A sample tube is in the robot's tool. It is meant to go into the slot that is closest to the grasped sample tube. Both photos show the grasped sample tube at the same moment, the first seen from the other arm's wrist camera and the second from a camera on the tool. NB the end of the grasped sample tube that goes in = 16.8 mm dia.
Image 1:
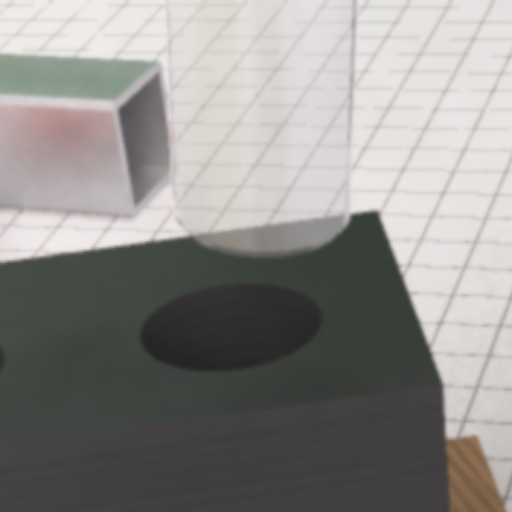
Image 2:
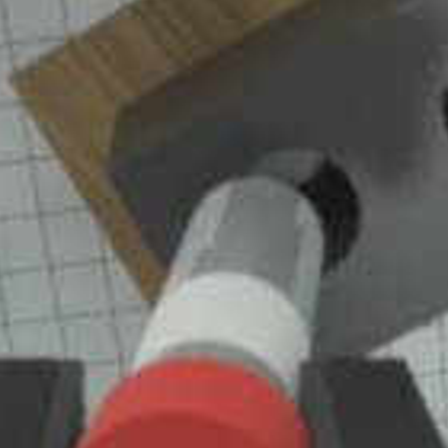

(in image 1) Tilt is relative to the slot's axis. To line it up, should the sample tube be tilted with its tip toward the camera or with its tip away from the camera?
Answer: Tilt it 3° with its tip toward the camera.

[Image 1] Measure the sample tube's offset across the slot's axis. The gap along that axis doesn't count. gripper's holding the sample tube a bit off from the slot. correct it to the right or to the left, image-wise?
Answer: to the left

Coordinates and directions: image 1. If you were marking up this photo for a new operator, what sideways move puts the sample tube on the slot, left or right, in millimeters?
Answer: Left, 4 mm

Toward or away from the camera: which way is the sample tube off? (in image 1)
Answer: Toward the camera

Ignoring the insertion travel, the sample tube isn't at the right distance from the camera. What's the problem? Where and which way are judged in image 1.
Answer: It's too close to the camera.

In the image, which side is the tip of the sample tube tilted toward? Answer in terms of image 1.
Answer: Left

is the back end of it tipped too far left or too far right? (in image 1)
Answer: right

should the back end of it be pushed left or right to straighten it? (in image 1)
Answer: left
